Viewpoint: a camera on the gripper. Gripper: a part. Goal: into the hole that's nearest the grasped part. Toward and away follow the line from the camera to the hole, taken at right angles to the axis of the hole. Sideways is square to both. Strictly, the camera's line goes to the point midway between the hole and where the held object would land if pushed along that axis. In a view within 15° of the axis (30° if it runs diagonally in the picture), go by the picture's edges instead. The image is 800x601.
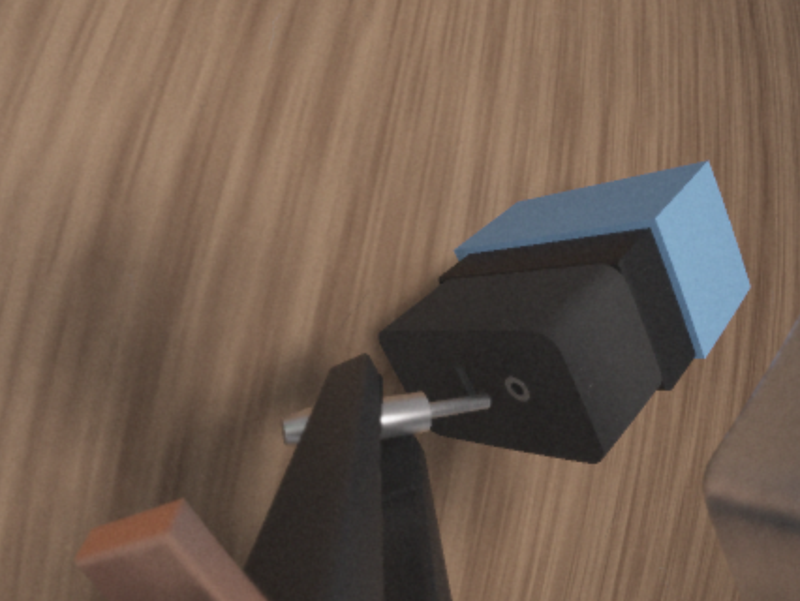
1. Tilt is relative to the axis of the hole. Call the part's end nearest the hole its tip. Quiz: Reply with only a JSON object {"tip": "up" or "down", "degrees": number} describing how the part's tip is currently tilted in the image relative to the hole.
{"tip": "down", "degrees": 30.2}
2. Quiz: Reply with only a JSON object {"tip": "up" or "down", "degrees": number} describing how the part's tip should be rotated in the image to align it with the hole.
{"tip": "up", "degrees": 30.2}
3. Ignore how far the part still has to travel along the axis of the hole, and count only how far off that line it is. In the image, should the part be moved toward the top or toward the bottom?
Bottom
